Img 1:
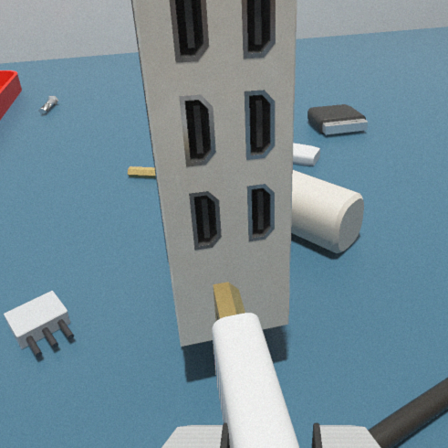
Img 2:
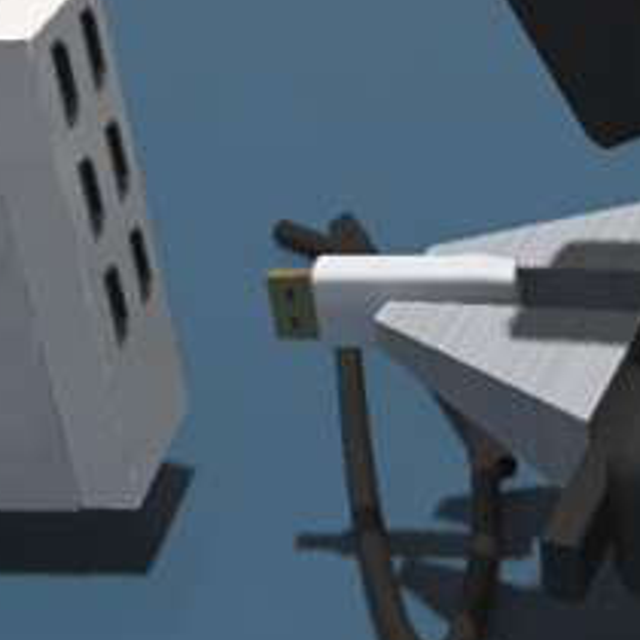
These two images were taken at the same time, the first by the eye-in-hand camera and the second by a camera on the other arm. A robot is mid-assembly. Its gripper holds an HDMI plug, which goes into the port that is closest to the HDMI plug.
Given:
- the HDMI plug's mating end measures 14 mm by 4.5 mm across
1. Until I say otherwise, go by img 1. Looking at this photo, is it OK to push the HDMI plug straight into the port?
Yes. It's lined up and straight, so slide it straight in.
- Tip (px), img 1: (227, 311)
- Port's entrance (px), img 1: (206, 220)
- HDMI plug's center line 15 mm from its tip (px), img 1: (244, 382)
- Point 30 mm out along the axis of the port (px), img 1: (226, 308)
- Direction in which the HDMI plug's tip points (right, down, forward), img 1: [-0.26, -0.44, 0.86]
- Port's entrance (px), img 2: (117, 302)
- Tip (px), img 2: (273, 301)
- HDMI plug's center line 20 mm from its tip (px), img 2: (378, 301)
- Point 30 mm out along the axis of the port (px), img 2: (270, 302)
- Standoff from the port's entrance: 30.7 mm
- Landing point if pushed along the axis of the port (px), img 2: (116, 301)
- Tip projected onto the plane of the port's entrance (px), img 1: (206, 220)
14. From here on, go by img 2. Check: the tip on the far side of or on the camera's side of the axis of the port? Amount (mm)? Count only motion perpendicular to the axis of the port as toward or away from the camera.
0.1 mm to the camera's side
